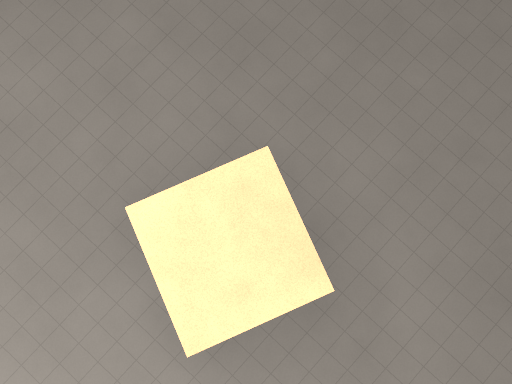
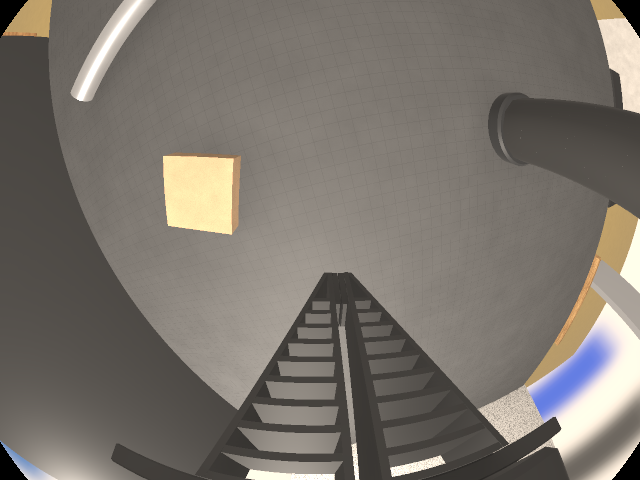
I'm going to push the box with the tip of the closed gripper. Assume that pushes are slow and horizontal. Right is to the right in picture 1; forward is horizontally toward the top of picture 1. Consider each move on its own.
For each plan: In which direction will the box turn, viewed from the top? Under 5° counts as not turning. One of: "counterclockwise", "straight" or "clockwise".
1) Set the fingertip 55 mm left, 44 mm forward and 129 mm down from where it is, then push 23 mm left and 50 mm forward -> clockwise
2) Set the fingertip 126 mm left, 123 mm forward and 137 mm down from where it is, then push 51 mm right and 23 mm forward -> clockwise
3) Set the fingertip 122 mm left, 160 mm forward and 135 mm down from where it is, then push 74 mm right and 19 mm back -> clockwise
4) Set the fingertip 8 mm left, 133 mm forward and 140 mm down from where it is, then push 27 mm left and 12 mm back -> straight
